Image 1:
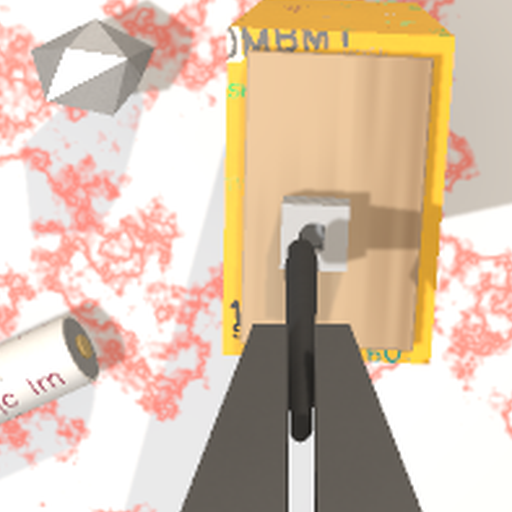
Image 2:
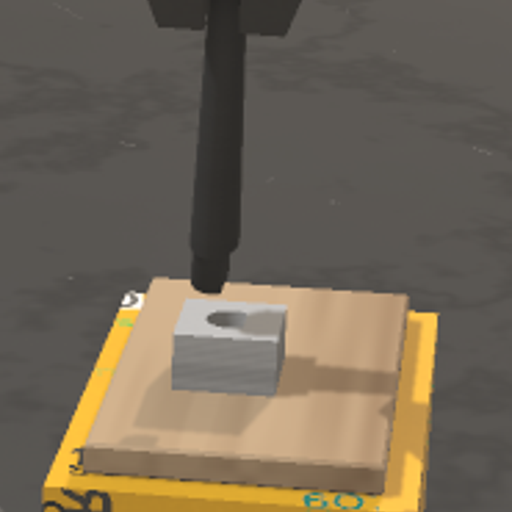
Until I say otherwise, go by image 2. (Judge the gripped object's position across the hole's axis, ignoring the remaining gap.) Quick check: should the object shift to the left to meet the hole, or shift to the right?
It should shift to the right.

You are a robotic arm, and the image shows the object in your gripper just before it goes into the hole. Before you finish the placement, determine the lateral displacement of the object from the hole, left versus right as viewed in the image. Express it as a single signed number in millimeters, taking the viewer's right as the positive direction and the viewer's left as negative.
-2.0 mm

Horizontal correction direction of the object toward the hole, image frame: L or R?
R

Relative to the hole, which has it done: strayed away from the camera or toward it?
toward

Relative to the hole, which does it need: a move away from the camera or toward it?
away

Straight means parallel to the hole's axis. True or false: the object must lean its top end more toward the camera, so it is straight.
False

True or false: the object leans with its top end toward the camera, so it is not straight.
True
